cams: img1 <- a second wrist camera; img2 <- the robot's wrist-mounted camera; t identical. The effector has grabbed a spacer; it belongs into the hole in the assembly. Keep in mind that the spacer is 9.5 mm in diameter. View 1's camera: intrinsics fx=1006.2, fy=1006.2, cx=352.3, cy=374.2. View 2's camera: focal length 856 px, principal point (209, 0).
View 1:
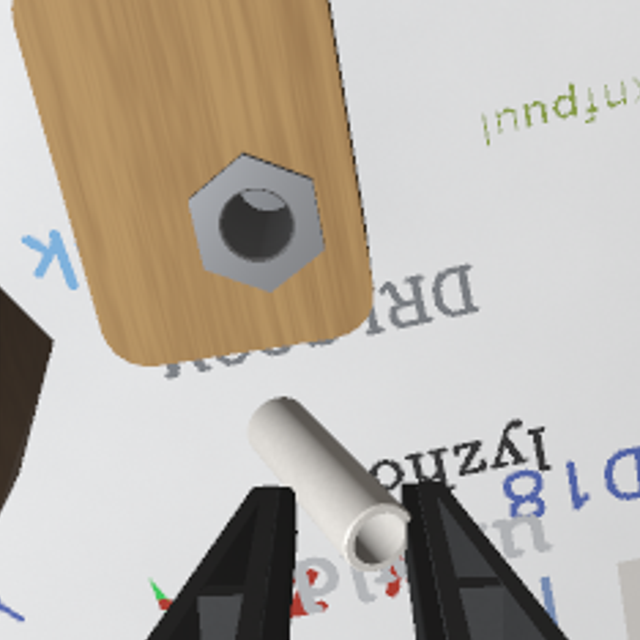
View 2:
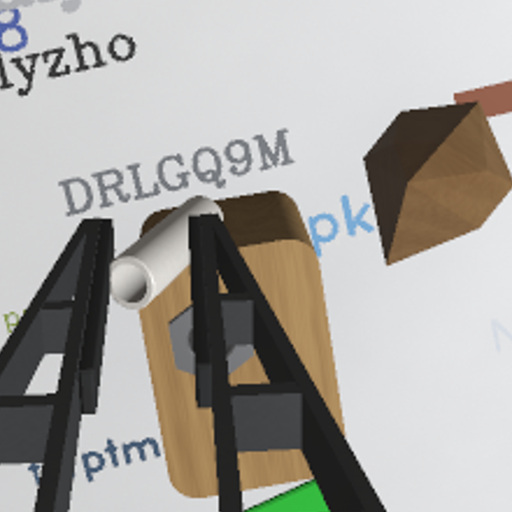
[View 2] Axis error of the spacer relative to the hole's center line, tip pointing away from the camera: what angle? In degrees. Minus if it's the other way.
+3
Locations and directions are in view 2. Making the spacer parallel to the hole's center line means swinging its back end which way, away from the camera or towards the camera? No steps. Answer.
away
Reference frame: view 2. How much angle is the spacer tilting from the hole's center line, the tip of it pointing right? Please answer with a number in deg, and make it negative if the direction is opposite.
+25
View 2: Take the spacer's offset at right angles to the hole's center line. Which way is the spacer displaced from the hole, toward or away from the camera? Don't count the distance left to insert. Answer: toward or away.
toward
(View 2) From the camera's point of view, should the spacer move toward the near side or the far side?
Toward the far side.
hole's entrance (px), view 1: (257, 225)
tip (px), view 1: (277, 427)
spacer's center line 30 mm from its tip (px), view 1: (372, 530)
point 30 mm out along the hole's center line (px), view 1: (239, 302)
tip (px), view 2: (202, 218)
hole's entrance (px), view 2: (211, 340)
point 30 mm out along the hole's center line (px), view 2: (219, 427)
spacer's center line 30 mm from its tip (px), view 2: (134, 278)
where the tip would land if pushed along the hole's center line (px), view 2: (201, 210)
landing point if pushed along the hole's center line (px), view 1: (279, 414)
